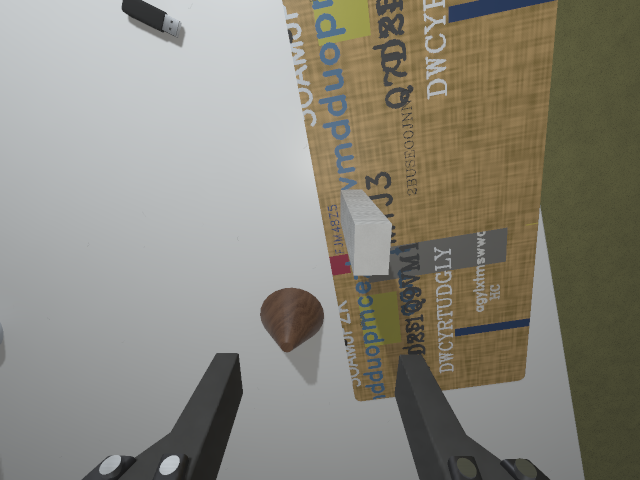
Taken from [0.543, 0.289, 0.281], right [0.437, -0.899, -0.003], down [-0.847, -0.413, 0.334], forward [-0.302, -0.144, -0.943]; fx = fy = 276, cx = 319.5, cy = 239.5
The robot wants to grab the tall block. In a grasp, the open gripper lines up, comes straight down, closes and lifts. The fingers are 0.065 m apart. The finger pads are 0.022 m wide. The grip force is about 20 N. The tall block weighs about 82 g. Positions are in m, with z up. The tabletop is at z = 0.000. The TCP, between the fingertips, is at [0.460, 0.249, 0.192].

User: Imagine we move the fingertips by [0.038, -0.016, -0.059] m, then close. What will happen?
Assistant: The fingers miss it, and close on air.
